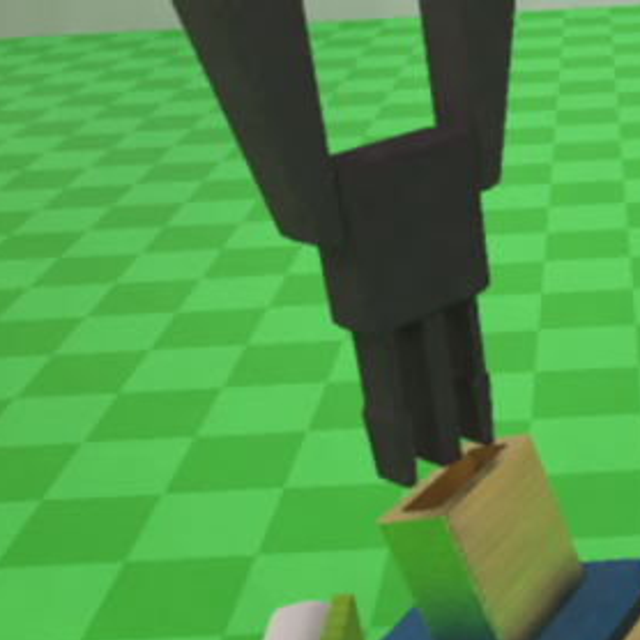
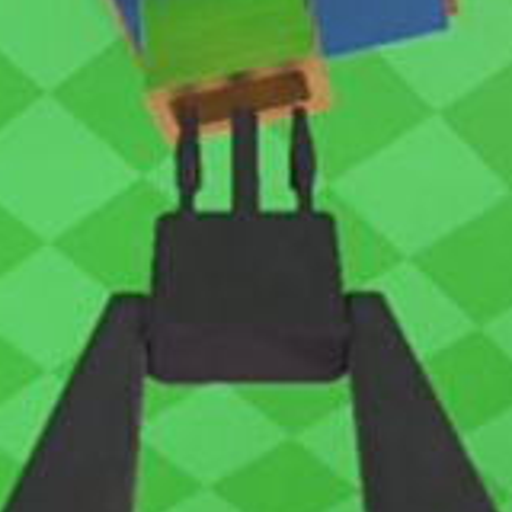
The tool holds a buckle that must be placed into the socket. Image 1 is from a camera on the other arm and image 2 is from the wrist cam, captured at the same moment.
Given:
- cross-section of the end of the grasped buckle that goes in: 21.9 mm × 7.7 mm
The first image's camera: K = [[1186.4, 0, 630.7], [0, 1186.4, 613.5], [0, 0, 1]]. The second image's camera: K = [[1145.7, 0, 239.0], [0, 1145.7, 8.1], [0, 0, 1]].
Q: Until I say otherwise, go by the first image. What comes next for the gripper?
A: Tilt the buckle's back end 14° left and 10° to the far side, pivoting on its tip. Turn it 14° counterclockwise, as seen from its back end. Move the buckle 1.6 mm right and 1.5 mm to the near side. Then guide it straight in.
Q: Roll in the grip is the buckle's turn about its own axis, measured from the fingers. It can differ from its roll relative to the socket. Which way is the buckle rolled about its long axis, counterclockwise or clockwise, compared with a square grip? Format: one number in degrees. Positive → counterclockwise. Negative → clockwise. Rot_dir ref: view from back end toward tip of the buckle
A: 0
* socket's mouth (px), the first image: (455, 476)
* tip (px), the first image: (437, 459)
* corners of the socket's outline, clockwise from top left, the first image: (397, 513), (470, 448), (511, 442), (440, 508)
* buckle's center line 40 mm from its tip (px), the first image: (400, 213)
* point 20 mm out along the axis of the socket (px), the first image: (407, 364)
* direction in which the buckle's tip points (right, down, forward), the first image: [0.04, 0.82, 0.57]
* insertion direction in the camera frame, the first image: [0.31, 0.83, 0.46]
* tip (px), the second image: (244, 125)
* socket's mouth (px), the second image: (239, 100)
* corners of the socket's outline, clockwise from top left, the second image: (164, 100), (303, 67), (313, 100), (179, 131)
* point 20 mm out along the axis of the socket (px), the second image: (252, 203)
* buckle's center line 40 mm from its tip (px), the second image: (246, 306)
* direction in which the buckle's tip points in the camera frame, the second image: [0.00, -0.52, 0.86]
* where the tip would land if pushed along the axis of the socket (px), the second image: (242, 108)
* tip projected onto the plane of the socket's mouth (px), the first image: (445, 477)
